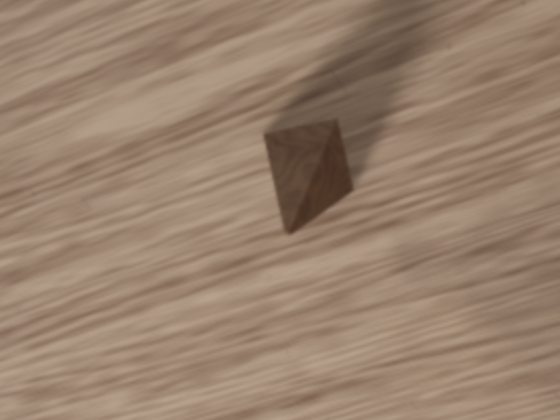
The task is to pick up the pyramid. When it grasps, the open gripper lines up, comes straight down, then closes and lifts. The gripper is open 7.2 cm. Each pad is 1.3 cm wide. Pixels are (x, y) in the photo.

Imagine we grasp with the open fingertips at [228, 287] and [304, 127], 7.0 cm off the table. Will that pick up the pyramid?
No
